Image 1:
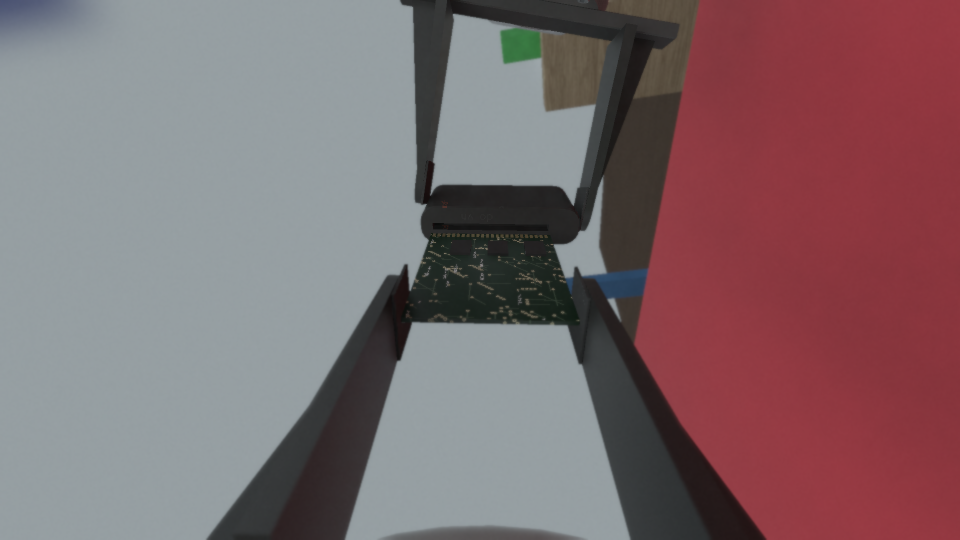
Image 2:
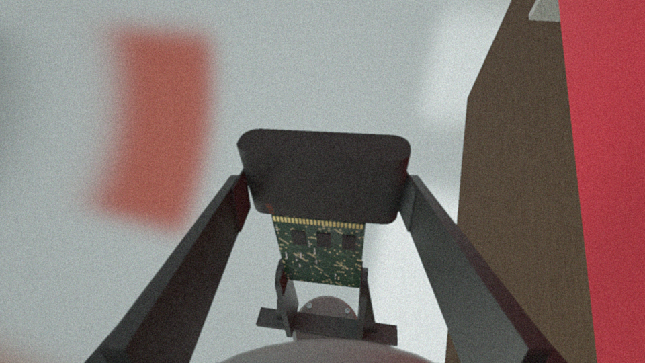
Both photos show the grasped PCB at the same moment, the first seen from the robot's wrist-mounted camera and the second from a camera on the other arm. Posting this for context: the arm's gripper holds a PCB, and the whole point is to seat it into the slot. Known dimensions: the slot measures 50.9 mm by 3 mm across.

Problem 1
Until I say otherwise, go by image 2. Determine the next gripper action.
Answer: It's lined up and straight, so slide it straight in.
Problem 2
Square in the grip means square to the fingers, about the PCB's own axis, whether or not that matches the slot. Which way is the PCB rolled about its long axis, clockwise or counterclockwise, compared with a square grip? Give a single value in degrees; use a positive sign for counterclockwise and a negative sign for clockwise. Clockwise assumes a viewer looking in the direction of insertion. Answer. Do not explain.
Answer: 0
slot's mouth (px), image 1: (490, 227)
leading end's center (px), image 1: (490, 235)
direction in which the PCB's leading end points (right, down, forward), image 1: [0.02, -0.43, 0.90]
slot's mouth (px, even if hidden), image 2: (316, 204)
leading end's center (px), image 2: (317, 218)
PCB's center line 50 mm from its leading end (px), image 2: (321, 270)
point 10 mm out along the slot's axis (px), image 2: (317, 218)
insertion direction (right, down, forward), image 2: [-0.04, -0.74, -0.67]
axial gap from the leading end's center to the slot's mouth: 10.5 mm
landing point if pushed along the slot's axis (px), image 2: (316, 204)
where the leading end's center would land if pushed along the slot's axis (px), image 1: (490, 227)
